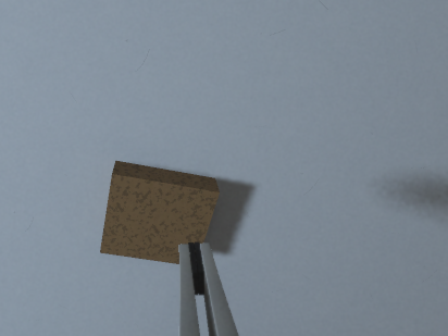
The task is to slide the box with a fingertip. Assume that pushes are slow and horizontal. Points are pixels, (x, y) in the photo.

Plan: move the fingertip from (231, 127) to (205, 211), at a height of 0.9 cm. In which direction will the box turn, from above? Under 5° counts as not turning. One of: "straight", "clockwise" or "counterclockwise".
clockwise
